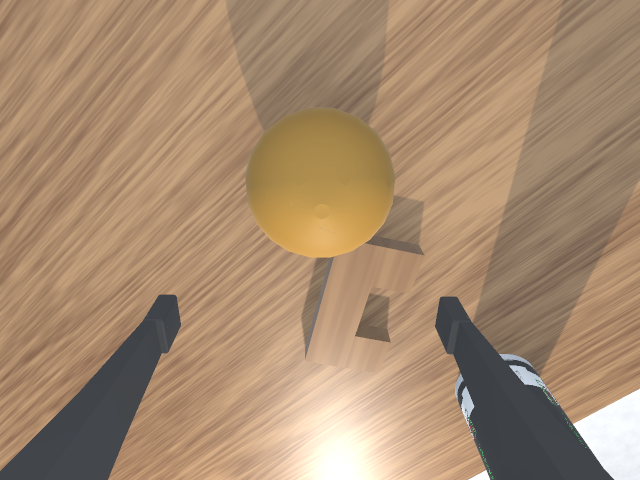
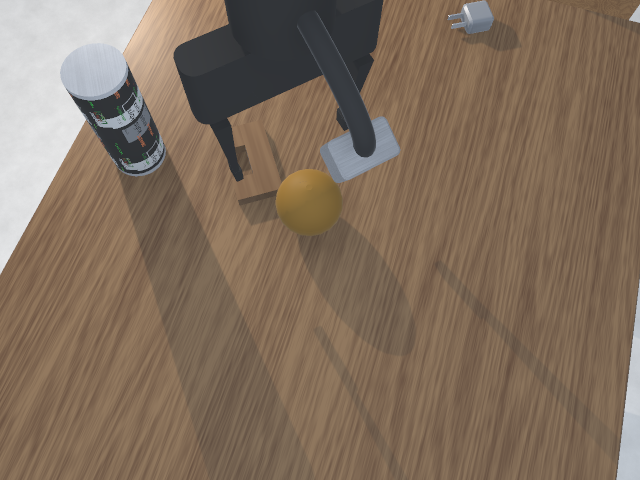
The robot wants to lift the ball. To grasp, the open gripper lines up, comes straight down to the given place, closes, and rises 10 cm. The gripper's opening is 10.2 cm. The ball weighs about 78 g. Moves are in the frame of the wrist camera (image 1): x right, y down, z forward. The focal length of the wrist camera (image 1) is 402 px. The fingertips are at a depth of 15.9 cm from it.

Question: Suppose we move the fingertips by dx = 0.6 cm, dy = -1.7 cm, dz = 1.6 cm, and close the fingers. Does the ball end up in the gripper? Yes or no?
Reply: No

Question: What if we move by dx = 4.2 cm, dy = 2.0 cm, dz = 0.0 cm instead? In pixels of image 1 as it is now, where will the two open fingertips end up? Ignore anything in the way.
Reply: (286, 361) and (541, 362)

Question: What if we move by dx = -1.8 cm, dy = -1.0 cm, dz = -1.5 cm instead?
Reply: (114, 289) and (400, 290)
